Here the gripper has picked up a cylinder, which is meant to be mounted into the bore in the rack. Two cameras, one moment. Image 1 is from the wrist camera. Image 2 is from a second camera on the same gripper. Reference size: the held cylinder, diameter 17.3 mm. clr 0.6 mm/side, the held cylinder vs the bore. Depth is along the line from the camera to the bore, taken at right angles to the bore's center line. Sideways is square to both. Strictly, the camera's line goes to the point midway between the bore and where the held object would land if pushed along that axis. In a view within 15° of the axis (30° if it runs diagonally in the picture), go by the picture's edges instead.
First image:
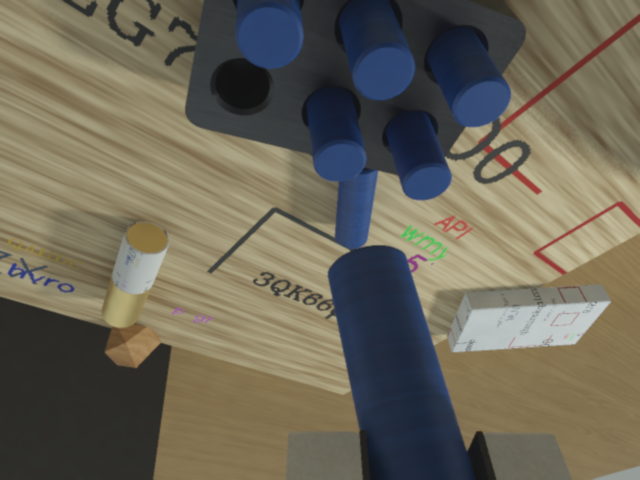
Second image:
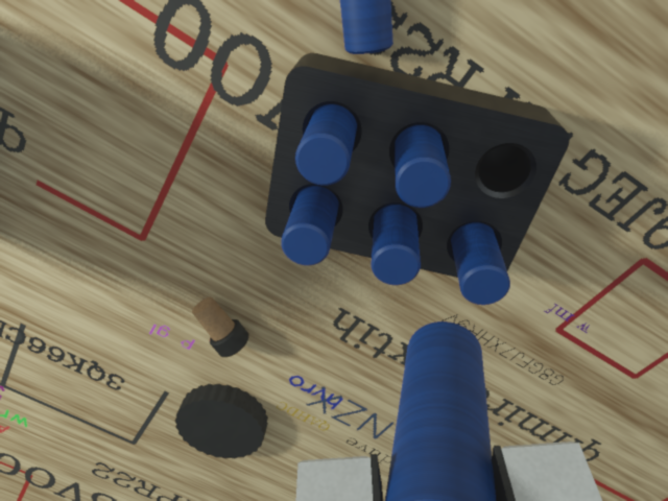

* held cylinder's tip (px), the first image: (365, 263)
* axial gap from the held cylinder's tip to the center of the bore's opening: 84.2 mm
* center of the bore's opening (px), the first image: (242, 88)
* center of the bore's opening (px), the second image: (505, 171)
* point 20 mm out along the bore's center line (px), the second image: (517, 195)

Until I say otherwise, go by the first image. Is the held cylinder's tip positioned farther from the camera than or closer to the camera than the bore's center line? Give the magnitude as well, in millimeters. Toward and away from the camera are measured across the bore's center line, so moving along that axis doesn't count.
closer, 6.7 mm
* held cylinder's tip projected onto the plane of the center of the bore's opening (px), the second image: (425, 195)
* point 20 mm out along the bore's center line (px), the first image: (241, 122)

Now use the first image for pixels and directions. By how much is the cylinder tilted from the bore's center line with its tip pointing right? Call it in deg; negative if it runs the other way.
-5

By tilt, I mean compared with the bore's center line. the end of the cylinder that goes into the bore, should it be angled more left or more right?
right

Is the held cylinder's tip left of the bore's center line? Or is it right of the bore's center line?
right
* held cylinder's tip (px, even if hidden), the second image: (444, 350)
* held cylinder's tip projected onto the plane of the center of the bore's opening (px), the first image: (328, 65)

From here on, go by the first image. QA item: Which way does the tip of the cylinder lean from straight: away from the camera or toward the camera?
The tip leans 10° toward the camera.

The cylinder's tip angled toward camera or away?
toward
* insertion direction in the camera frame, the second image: [0.10, -0.53, 0.84]
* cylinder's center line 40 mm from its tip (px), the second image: (440, 487)
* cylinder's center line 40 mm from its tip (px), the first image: (418, 466)

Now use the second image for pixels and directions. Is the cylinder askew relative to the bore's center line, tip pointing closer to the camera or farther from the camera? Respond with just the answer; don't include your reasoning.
farther
